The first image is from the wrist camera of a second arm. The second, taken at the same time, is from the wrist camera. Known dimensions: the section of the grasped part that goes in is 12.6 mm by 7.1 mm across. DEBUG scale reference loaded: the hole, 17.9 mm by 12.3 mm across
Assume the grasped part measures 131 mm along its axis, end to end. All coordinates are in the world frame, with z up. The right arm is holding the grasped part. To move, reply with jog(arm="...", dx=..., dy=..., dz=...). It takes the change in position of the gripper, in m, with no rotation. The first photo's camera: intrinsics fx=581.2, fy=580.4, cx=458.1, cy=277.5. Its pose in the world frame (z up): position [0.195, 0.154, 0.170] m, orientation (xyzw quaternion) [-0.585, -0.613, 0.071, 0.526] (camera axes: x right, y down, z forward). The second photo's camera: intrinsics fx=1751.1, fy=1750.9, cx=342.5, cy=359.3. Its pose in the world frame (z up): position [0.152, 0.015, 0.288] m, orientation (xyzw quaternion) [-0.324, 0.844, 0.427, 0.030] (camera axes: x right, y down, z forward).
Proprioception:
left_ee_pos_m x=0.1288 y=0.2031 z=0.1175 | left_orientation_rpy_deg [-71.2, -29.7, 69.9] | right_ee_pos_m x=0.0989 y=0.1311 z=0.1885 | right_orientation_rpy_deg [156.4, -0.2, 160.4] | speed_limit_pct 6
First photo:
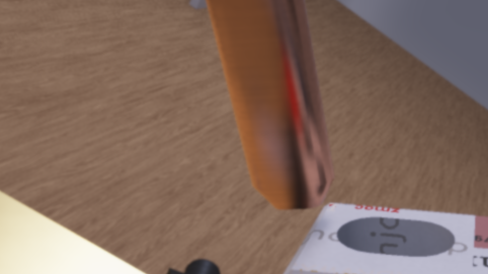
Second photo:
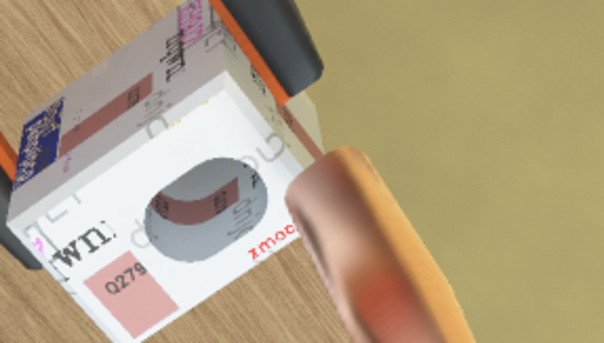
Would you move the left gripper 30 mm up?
jog(arm="left", dx=0.0000, dy=0.0000, dz=0.0300)

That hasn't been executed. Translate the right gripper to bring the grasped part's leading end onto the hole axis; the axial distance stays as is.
jog(arm="right", dx=0.0088, dy=0.0115, dz=0.0079)
